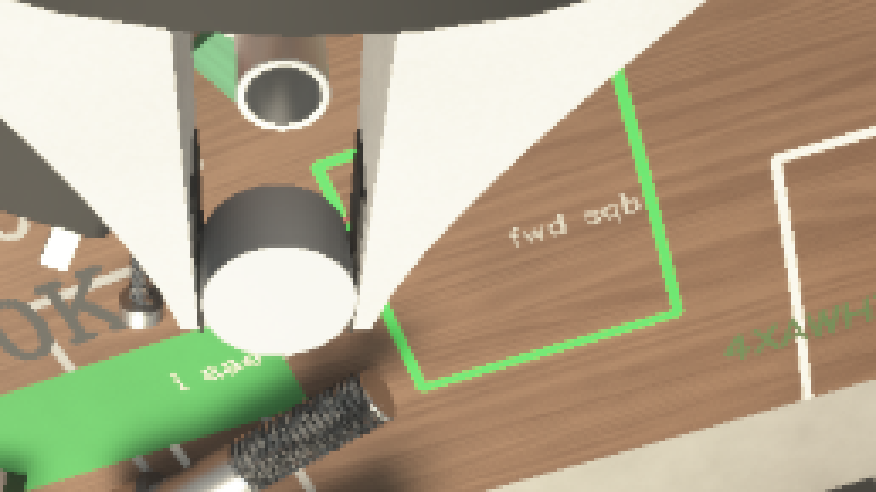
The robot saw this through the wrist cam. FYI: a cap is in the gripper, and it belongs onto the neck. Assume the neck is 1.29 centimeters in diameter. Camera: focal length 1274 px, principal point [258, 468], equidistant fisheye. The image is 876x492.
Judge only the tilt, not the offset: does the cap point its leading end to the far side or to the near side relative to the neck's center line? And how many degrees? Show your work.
If it were straight, the cap would be seen about 47° from end-on
It's seen about 43° from end-on
Its rear end leans 47 - 43 = 4° to the near side, so its leading end points to the far side
So: 4° to the far side

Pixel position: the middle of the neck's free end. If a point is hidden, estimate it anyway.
[283, 96]

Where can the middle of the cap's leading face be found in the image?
[274, 238]

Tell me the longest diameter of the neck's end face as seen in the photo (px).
95

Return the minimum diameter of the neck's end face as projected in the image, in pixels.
71

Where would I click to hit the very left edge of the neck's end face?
[235, 98]

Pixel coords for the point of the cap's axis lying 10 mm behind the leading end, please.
[278, 295]

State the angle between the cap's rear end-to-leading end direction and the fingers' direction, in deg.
82

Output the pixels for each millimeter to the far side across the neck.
5.5

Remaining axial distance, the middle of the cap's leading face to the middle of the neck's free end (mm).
25.5 mm

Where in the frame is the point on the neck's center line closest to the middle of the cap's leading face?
[289, 231]

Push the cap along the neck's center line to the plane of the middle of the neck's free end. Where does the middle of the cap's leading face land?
[269, 102]

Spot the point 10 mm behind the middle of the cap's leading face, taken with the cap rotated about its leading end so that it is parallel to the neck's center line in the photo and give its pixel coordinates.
[276, 300]

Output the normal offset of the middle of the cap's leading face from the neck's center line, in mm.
2.2

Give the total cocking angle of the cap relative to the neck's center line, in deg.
5
